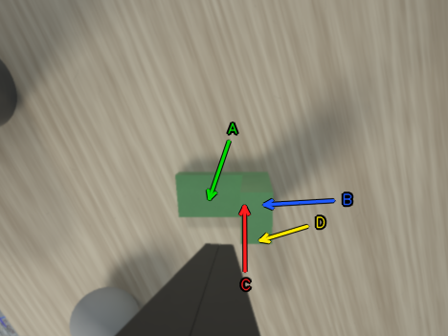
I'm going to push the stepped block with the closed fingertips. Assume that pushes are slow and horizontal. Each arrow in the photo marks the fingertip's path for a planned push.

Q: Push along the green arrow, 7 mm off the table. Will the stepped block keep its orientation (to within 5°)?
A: No
